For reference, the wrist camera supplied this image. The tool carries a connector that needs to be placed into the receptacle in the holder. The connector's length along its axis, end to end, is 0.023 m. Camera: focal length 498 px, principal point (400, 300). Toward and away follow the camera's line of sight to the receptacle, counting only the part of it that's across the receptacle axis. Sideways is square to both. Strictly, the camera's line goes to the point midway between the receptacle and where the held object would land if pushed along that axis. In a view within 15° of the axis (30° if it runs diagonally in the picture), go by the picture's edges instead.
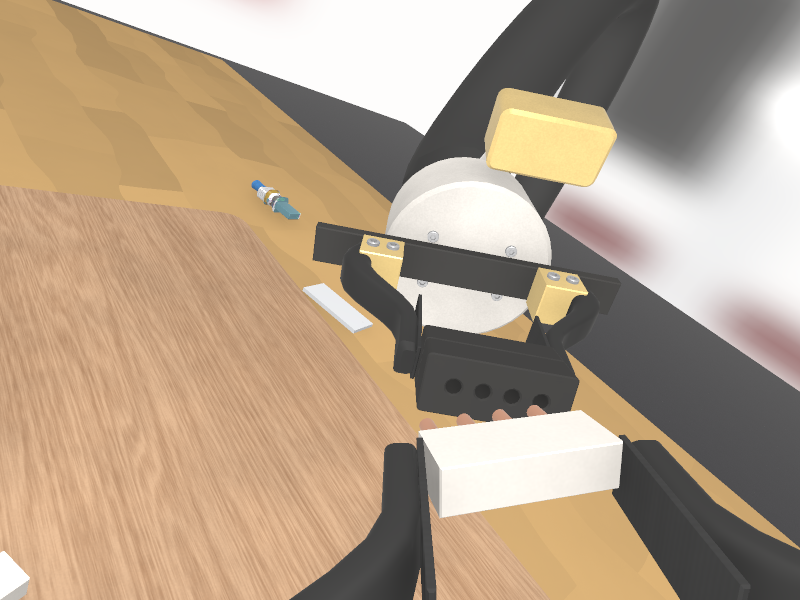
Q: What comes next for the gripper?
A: Swing the connector's rear end 13 degrees left, pivoting on its leading end. Turn it 11 degrees clockwise, as seen from its rear end. Shift the connector 5.5 mm right and 10.4 mm to the far side. Then slide it straight in.

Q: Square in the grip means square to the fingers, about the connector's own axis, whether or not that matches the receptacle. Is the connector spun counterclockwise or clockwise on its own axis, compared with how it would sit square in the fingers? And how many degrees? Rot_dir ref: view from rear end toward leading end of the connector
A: 0 degrees

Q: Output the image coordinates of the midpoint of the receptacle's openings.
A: (497, 395)

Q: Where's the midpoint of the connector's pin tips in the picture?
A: (481, 418)

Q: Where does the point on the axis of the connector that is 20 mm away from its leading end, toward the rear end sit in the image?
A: (525, 468)

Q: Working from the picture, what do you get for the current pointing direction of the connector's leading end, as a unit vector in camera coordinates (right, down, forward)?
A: [-0.23, -0.21, 0.95]

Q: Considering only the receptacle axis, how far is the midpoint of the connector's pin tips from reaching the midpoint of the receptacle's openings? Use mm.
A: 26.2 mm

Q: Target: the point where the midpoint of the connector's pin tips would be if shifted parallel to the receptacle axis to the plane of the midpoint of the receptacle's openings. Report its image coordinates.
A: (465, 368)

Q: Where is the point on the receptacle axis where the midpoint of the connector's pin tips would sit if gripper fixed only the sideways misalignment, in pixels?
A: (521, 450)
